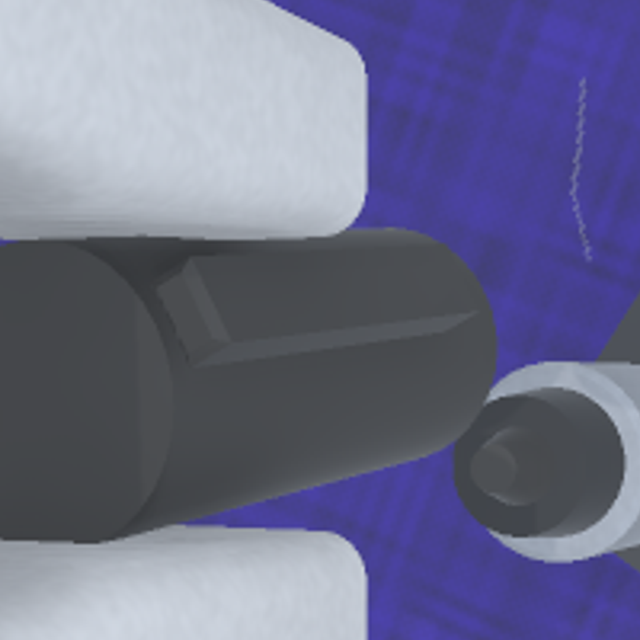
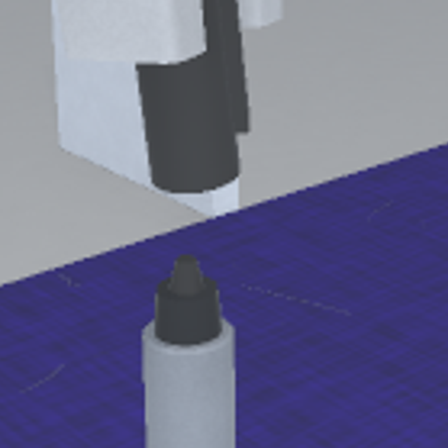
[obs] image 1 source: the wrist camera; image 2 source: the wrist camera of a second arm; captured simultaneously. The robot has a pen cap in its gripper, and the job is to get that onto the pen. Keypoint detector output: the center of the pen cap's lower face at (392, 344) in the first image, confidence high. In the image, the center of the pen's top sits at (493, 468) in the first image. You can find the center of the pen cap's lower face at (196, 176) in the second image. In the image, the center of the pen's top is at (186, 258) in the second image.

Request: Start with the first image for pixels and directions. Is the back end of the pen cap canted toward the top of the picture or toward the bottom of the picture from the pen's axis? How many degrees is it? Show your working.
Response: Leading end at (392, 344)
30 mm back along its center line: (116, 385)
If it were straight, that would be at (143, 333)
The difference has a component of 50.8 px toward the bottom of the picture
At about 20.69 px/mm, that's 50.8 / 20.69 = 2.5 mm
Its back end leans asin(2.5 / 30) = 5° that way, so its leading end points toward the top of the picture
Answer: Down, 5°
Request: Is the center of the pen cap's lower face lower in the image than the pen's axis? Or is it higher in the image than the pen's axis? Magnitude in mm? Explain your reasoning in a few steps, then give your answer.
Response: Leading end at (392, 344), pen at (493, 468)
Gap along the axis ≈ 10.6 mm
Pushed straight on, it lands at (455, 347)
Its miss has a component of 122.5 px toward the top of the picture
Scale that way ≈ 15.03 px/mm
Offset = 122.5 / 15.03 = 8.2 mm
Answer: Higher, 8.2 mm
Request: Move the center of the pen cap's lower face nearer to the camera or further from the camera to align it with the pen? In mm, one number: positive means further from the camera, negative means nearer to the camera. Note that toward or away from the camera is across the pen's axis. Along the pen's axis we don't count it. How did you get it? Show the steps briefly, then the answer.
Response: The first image: leading end at (392, 344), pen at (493, 468)
The second image: leading end at (196, 176), pen at (186, 258)
Let g be the gap along the axis, d the offset away from the first image's camera, and s the offset downward in the first image
s ≈ -8.2 mm
In the first image it looks 5.3 mm out along the axis: 0.35 g + 0.93 d + 0.08 s = 5.3
In the second image it looks 13.0 mm out along the axis: 0.91 g + 0.2 d - 0.35 s = 13.0
Solving: g = 10.6 mm, d = 2.4 mm
Answer: -2.4
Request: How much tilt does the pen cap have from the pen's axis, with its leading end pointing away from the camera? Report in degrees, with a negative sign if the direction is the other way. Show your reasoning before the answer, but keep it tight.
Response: If it were straight, the pen cap would be seen about 24° from end-on
It's seen about 27° from end-on
Its back end leans 27 - 24 = 3° further from the camera, so its leading end points nearer to the camera
Answer: -3
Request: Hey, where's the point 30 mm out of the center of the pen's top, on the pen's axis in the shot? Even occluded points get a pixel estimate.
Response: (291, 491)
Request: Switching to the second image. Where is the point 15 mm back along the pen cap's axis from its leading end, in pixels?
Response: (185, 88)
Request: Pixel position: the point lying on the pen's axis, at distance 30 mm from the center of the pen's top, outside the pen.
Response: (180, 73)
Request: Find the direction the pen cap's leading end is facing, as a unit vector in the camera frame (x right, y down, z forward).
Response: [0.10, 0.95, 0.29]
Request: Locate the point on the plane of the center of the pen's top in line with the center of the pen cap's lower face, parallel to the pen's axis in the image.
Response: (197, 237)
